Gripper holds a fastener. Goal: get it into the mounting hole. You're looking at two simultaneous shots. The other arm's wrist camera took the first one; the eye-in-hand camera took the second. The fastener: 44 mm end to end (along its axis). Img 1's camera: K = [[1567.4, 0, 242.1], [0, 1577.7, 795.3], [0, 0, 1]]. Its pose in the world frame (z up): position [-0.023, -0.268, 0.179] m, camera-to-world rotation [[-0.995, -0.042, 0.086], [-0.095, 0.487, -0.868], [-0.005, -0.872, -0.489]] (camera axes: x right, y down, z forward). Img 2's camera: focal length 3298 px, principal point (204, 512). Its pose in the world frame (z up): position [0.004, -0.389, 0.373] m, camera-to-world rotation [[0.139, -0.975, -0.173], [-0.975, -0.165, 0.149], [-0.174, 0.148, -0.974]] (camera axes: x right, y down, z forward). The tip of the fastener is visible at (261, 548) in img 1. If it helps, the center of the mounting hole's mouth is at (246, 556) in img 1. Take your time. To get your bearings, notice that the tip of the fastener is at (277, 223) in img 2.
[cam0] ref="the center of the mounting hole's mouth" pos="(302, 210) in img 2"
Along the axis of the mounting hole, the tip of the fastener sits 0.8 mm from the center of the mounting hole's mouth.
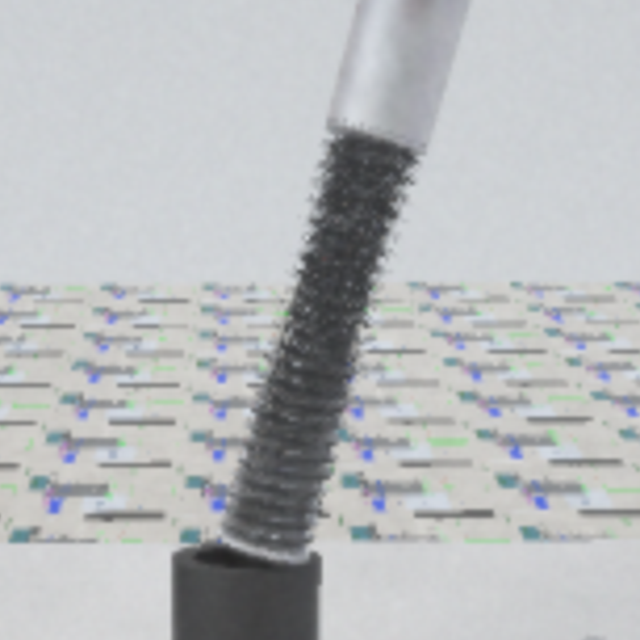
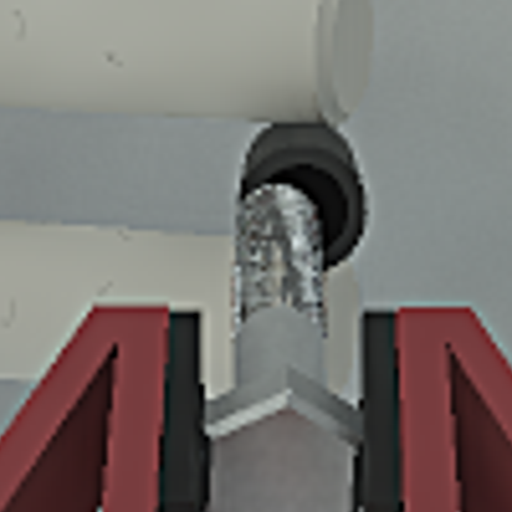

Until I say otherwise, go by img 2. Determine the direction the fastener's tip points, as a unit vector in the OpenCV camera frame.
[0.01, -0.42, 0.91]
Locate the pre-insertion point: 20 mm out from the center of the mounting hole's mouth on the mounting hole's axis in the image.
(303, 235)
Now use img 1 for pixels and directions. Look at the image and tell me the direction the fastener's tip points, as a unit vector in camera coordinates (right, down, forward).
[-0.27, 0.91, 0.32]
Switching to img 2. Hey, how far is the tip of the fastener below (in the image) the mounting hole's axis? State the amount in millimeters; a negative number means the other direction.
1
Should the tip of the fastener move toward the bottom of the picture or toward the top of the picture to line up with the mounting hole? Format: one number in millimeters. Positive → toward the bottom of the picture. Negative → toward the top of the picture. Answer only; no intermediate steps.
-1
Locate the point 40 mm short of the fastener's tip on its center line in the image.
(280, 454)
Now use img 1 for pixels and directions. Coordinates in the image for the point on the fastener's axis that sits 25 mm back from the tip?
(385, 103)
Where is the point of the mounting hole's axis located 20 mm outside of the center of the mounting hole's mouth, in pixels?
(249, 201)
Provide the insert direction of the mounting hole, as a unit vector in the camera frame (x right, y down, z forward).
[-0.01, 0.94, 0.35]
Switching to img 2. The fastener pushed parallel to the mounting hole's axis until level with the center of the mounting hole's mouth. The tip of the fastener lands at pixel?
(277, 222)
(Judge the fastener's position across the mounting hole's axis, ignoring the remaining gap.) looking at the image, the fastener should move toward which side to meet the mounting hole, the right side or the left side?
the right side
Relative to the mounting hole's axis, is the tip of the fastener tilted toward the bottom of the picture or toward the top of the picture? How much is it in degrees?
up, 15°
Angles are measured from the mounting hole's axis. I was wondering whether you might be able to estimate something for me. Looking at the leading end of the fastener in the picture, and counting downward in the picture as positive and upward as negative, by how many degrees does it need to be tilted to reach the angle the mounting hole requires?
+15°
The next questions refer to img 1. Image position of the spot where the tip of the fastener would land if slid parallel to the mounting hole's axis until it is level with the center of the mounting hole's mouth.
(261, 562)
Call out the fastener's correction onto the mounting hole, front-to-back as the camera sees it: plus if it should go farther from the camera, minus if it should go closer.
+2 mm
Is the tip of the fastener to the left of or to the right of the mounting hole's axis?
right
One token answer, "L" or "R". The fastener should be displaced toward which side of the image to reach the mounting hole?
L
